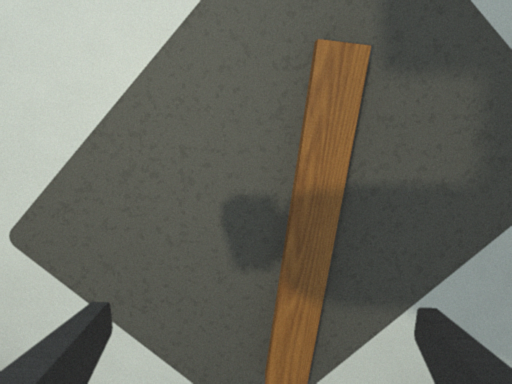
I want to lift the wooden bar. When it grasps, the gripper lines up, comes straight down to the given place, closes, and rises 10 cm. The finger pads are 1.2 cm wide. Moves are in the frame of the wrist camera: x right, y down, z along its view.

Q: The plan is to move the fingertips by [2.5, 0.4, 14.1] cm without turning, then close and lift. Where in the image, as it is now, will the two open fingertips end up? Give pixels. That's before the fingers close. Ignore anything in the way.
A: [220, 258] and [370, 261]

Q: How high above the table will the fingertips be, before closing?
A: 0.4 cm

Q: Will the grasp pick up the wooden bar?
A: Yes.

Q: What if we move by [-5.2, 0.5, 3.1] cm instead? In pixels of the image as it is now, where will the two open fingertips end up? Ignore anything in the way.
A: [13, 304] and [259, 309]

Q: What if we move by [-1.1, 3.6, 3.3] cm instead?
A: [113, 376] and [358, 381]
